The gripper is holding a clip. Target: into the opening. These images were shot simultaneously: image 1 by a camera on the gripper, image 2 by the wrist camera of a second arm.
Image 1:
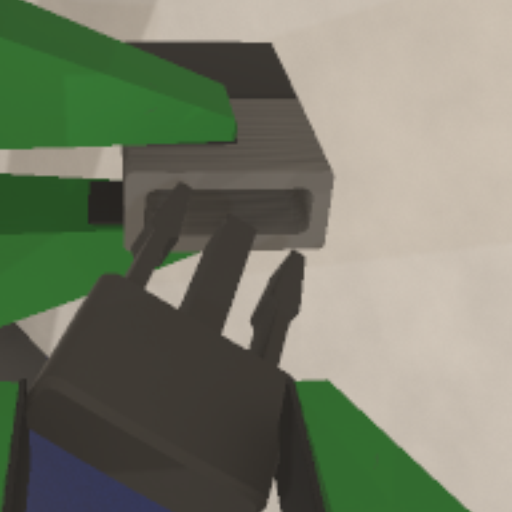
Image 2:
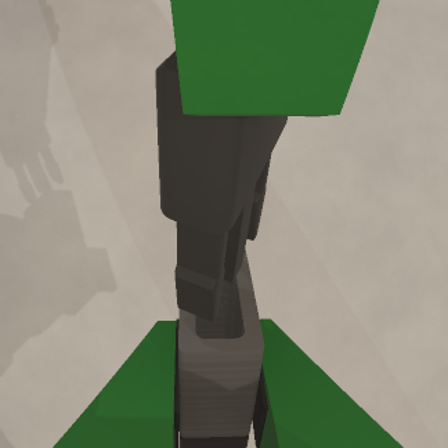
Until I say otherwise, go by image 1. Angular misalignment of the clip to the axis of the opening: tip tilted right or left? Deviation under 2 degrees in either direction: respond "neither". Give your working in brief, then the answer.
Tip at (232, 235)
50 mm back along its center line: (140, 463)
If it were straight, that would be at (281, 473)
The difference has a component of 137.1 px left
At about 8.95 px/mm, that's 137.1 / 8.95 = 15.3 mm
Its back end leans asin(15.3 / 50) = 18° that way, so its tip points right
Final answer: right

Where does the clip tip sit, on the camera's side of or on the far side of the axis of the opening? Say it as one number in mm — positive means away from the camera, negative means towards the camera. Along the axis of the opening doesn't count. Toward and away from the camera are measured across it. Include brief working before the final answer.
Image 1: tip at (232, 235), opening at (229, 212)
Image 2: tip at (220, 267), opening at (216, 290)
Let g be the gap along the axis, d the offset away from image 1's camera, and s the offset to the right in image 1
s ≈ -0.3 mm
In image 1 it looks 3.6 mm out along the axis: 0.54 g + 0.84 d = 3.6
In image 2 it looks 4.6 mm out along the axis: 0.77 g + 0.22 d + 0.6 s = 4.6
Solving: g = 6.1 mm, d = 0.4 mm
Final answer: 0.4

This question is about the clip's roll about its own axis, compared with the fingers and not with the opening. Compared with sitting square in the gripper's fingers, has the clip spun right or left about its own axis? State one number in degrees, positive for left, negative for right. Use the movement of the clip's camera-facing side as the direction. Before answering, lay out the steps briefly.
Across its tip, its midline runs from (169, 197) to (294, 272)
Square in the fingers, that would run from (160, 223) to (305, 246)
So it's rolled about 26° right
Final answer: -26

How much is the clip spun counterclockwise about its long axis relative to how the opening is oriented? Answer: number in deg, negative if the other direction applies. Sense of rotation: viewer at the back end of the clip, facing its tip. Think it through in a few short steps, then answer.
Across its tip, its midline runs from (169, 197) to (294, 272)
Matched to the opening, that would run from (160, 223) to (305, 246)
So it's rolled about 26° clockwise
Final answer: -26
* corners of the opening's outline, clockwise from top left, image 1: (145, 189), (314, 188), (308, 233), (143, 235)
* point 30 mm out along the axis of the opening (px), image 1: (254, 328)
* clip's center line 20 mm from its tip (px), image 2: (227, 197)
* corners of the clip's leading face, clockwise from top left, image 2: (225, 221), (257, 232), (213, 322), (176, 307)
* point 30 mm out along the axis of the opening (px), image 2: (222, 154)
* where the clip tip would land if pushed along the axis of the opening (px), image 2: (219, 291)
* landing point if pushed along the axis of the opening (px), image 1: (227, 215)

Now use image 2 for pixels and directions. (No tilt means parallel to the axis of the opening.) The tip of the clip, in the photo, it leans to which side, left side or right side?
left

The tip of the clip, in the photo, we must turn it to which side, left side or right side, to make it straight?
right
